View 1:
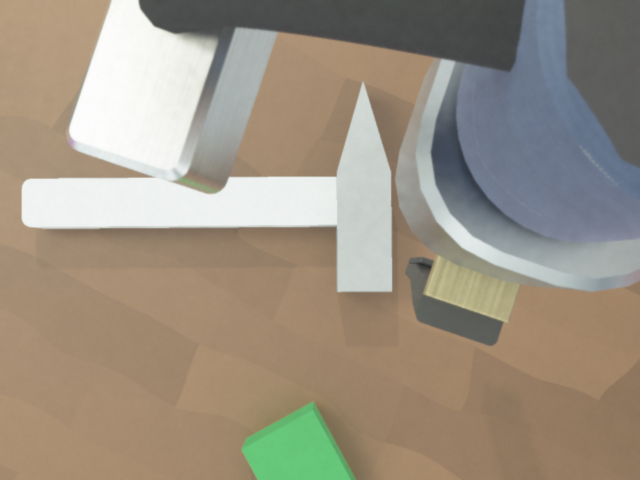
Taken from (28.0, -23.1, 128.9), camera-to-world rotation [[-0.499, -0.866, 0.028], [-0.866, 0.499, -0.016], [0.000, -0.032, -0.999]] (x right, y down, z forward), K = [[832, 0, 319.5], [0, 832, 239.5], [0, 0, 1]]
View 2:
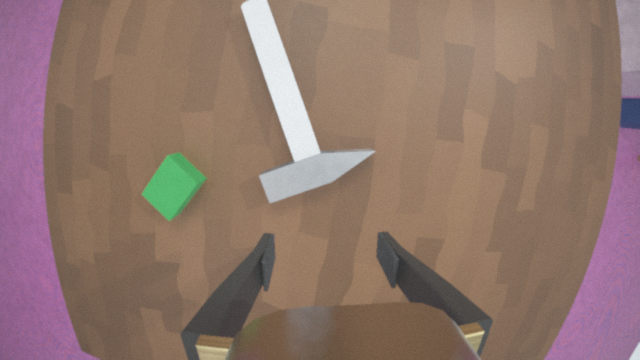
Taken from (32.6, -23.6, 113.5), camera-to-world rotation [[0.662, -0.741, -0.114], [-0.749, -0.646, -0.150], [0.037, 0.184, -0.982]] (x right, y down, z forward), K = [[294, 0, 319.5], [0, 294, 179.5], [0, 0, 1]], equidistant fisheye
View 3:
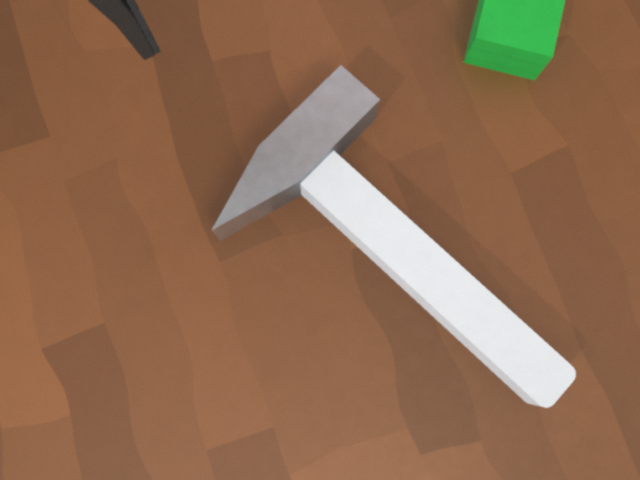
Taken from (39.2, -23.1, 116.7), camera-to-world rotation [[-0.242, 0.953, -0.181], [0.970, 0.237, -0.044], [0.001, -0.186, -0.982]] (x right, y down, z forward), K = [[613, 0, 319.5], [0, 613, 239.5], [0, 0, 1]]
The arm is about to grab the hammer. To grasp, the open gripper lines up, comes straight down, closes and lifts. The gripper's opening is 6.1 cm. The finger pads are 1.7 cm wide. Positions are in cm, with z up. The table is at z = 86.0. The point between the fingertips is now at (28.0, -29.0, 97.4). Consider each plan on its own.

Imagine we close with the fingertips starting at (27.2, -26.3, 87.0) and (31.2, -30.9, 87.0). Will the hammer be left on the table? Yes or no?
Yes

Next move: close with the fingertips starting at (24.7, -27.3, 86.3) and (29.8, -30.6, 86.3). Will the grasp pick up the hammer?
No

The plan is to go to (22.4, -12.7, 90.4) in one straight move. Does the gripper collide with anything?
No

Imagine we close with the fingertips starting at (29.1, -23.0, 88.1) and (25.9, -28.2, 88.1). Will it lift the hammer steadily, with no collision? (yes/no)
yes

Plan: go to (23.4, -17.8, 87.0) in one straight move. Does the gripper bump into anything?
Yes.

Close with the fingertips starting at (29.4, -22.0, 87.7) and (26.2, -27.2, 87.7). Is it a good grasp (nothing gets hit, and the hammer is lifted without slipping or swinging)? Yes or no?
Yes
